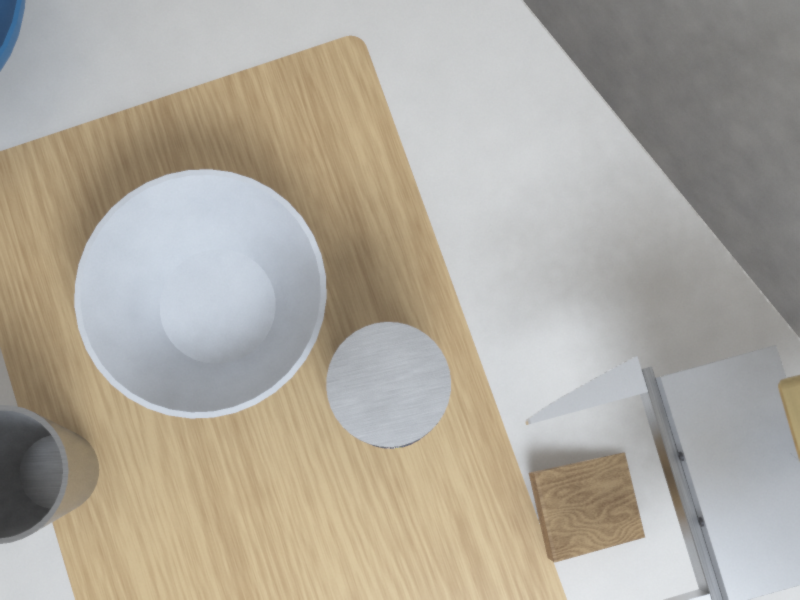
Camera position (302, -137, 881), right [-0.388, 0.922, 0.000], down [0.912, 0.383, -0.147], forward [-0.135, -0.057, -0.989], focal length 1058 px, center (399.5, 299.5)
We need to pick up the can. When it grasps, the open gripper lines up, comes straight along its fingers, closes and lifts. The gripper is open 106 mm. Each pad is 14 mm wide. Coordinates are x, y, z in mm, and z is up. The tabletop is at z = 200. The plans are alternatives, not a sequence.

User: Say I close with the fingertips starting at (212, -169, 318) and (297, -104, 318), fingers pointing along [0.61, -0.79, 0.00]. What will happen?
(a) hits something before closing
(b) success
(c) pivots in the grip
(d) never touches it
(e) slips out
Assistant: e

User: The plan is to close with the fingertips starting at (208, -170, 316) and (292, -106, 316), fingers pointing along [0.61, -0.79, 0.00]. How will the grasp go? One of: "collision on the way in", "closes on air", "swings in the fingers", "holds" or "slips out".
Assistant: slips out

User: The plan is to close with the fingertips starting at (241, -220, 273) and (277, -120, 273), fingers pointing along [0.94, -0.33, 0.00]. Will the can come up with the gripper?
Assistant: Yes
